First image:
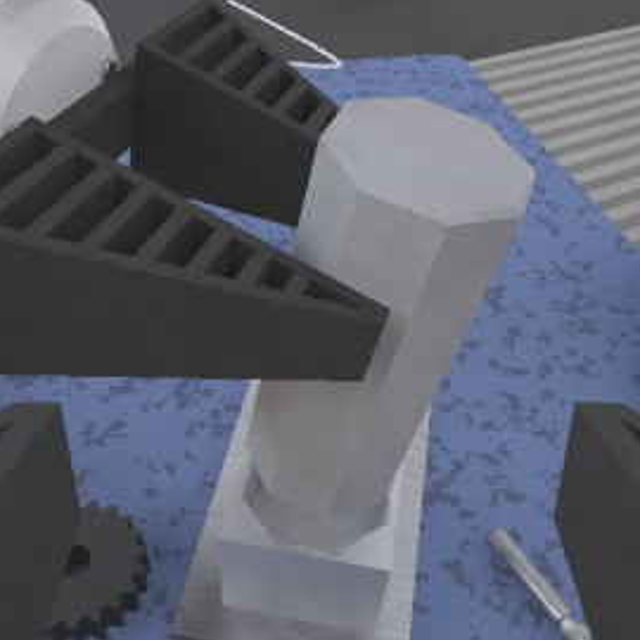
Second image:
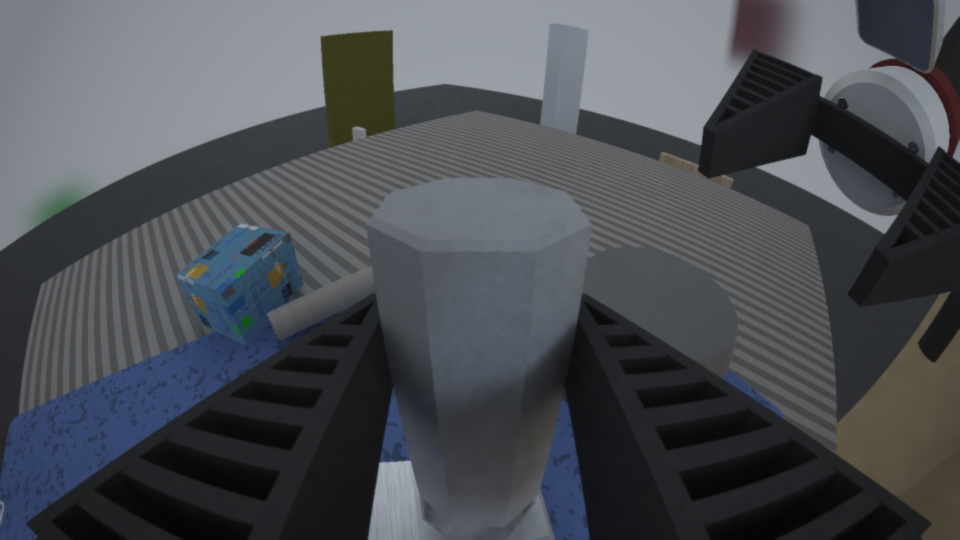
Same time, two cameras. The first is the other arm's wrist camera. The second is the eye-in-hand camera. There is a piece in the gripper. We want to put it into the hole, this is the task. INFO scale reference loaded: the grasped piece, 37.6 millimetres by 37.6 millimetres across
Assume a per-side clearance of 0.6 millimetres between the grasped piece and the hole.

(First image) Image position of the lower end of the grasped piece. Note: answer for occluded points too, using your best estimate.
[321, 453]
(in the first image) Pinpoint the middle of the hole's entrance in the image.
[318, 484]
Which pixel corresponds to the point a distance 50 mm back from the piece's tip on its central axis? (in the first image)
[371, 317]
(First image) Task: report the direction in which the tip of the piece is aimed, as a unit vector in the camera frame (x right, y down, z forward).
[-0.21, 0.68, 0.70]
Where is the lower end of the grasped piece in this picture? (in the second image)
[478, 478]
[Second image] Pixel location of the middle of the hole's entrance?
[475, 491]
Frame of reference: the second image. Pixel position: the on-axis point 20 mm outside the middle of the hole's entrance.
[478, 471]
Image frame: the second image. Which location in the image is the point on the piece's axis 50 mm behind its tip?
[478, 372]
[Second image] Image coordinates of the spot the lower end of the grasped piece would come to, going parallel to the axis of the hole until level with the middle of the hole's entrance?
[477, 491]
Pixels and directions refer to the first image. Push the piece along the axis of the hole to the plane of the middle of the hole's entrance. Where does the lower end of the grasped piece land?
[318, 485]
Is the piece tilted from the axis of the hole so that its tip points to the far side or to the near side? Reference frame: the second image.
Near side
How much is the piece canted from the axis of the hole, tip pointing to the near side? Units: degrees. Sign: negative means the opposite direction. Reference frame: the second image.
+8
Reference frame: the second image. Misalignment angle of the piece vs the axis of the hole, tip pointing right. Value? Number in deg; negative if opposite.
+3
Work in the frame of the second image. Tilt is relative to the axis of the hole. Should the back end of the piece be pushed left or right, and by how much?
Right, 3°
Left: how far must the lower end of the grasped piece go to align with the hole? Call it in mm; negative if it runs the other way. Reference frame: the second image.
+0.5
